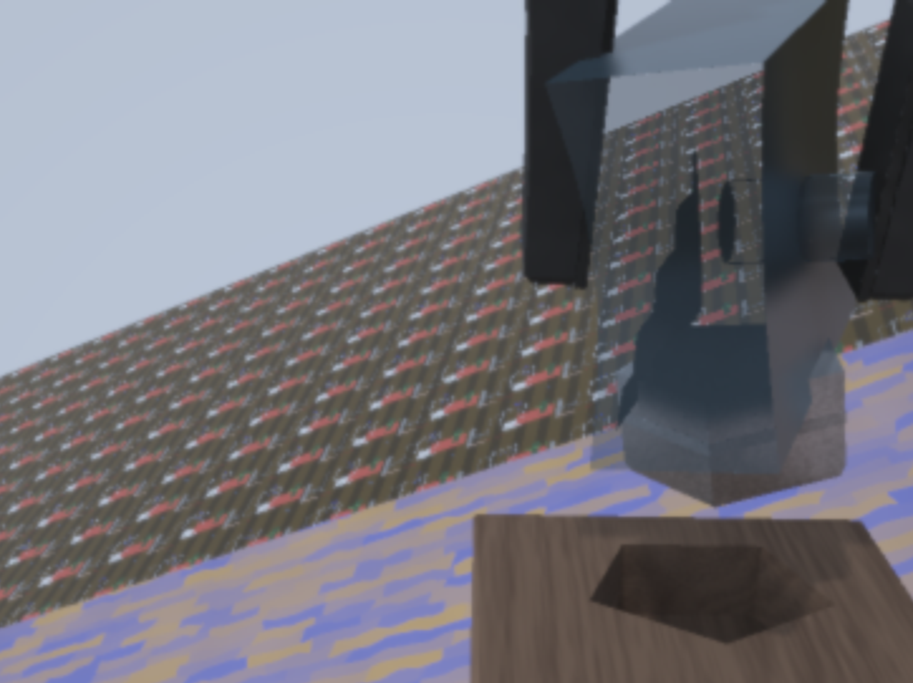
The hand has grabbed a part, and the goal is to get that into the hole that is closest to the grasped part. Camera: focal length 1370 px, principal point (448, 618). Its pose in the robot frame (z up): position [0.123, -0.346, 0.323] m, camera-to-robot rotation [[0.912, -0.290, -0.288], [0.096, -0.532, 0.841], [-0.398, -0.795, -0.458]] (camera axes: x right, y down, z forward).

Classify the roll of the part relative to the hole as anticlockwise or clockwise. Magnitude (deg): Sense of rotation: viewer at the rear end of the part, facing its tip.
22 degrees clockwise
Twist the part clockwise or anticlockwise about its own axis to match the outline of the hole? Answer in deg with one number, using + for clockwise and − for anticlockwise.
-22
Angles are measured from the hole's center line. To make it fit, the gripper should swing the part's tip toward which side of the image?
Left
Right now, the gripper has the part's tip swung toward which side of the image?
Right
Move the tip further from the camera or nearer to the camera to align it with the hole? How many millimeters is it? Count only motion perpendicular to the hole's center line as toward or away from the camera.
4.2 mm nearer
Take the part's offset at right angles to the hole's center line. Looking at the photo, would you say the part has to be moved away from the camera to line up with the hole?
No
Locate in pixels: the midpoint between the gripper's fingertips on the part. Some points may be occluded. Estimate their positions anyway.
(714, 276)
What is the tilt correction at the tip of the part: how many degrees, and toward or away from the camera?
6° toward the camera
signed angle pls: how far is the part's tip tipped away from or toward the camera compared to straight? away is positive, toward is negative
+6°
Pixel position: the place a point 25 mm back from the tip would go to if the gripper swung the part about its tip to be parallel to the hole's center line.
(760, 278)
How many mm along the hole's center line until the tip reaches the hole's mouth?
17.9 mm
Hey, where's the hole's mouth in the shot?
(706, 585)
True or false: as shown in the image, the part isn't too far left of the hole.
True
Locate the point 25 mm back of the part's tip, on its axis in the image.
(730, 283)
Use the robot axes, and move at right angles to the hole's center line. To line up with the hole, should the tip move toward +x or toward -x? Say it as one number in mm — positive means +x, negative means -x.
-2.8
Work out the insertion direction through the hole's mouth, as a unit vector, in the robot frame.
[-0.40, -0.10, -0.91]
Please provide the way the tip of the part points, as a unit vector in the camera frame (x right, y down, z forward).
[0.16, 0.85, 0.50]
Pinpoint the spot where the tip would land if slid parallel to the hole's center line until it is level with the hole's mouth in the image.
(727, 575)
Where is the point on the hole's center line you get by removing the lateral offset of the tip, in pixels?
(718, 467)
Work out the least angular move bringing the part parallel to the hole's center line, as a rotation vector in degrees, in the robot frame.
[-5, 9, 1]
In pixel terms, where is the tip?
(740, 458)
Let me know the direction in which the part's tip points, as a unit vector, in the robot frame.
[-0.25, -0.02, -0.97]
